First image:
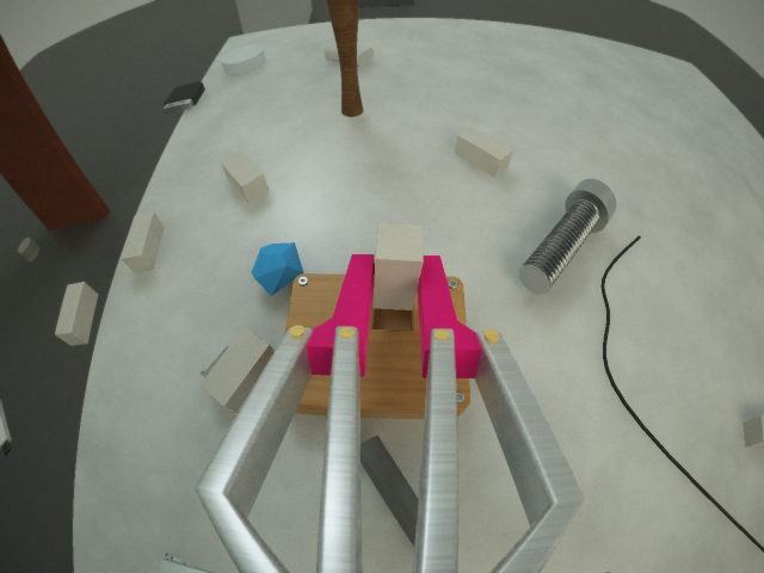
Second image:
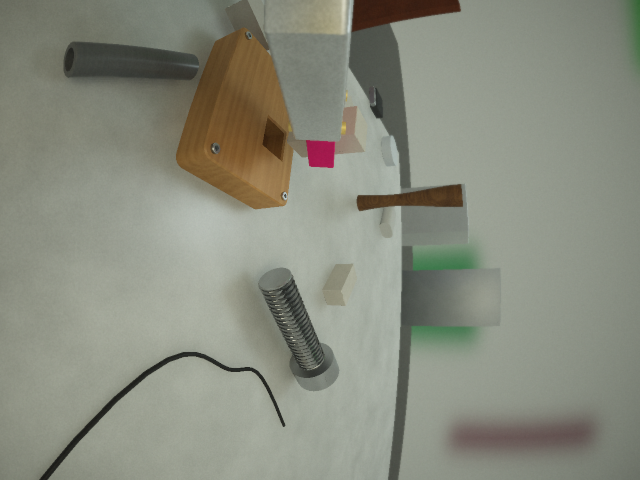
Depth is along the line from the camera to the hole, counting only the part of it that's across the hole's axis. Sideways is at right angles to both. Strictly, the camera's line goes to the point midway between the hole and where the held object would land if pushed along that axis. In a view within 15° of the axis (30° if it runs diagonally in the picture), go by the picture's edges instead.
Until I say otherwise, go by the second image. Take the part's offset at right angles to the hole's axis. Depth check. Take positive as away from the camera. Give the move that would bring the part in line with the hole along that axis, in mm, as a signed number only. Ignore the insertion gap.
-2.4
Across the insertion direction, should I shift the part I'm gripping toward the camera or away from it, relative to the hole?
I should shift it toward the camera.
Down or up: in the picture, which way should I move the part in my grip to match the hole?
up
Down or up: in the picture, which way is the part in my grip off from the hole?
down
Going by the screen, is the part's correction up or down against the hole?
The correction is up on the screen.
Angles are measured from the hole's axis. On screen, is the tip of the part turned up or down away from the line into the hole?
up
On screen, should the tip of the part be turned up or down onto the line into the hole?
down
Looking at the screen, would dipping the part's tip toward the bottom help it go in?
Yes
